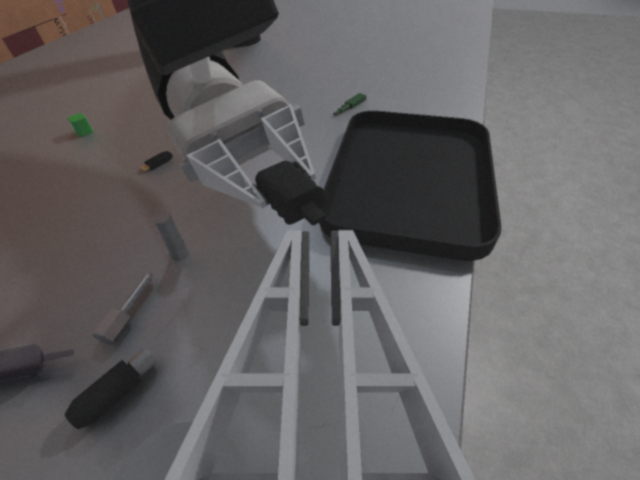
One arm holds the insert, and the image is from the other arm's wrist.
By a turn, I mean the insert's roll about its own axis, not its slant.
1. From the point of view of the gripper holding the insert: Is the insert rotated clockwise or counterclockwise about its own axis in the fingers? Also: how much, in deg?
7.5° counterclockwise
